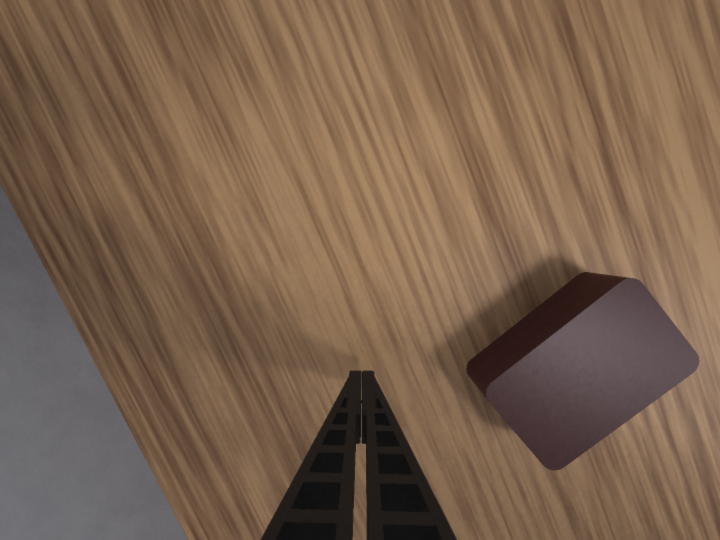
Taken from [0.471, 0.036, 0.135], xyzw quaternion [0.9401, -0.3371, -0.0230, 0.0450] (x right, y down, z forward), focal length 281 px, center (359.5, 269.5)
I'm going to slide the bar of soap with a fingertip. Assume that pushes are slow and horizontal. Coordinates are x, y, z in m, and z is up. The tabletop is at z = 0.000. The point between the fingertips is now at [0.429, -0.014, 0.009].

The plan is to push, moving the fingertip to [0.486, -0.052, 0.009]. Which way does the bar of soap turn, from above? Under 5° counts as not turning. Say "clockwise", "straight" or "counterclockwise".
straight

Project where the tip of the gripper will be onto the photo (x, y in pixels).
[509, 368]

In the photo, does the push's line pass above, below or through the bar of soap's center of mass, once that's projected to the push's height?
Through it
